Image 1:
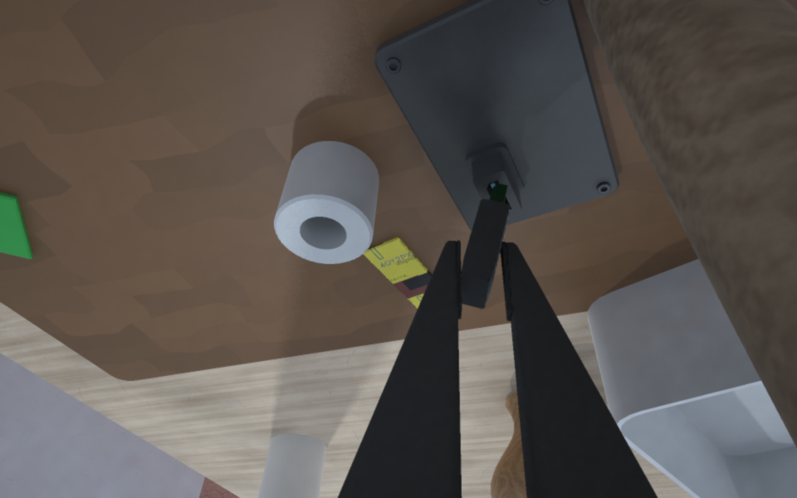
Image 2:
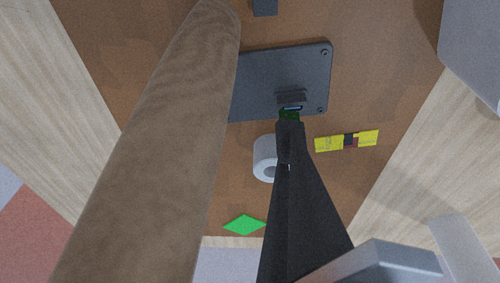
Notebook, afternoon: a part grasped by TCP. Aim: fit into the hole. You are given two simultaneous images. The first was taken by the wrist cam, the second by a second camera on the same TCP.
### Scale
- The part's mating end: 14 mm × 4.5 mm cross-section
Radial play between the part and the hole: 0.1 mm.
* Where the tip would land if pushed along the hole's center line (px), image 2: (287, 108)
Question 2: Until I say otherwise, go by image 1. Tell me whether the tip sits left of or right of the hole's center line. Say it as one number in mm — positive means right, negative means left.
0.0
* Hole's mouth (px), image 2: (292, 108)
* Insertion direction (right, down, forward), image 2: [0.03, -0.72, 0.70]
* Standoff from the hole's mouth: 3.9 mm
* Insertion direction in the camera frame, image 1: [0.05, -0.74, 0.67]
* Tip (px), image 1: (498, 197)
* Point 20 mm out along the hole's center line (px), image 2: (295, 128)
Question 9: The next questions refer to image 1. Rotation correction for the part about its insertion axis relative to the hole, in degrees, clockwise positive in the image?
-26
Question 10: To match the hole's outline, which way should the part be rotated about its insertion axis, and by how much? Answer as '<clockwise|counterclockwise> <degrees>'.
counterclockwise 26
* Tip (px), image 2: (288, 111)
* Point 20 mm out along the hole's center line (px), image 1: (503, 240)
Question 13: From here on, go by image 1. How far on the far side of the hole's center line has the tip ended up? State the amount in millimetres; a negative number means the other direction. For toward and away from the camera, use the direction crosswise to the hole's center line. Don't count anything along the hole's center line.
-3.1
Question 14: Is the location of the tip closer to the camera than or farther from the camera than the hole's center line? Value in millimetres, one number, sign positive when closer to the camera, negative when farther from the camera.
3.1
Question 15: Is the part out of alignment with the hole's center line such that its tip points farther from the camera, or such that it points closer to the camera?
Closer
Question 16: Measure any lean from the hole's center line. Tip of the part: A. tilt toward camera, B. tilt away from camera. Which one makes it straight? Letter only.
B
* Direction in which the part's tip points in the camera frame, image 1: [0.30, -0.78, 0.55]
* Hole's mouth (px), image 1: (498, 197)
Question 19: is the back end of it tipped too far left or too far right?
left
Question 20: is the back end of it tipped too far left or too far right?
left
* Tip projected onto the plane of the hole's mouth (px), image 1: (497, 190)
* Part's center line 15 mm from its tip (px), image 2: (290, 130)
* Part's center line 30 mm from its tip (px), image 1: (478, 271)
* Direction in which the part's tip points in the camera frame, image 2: [0.00, -0.88, 0.47]
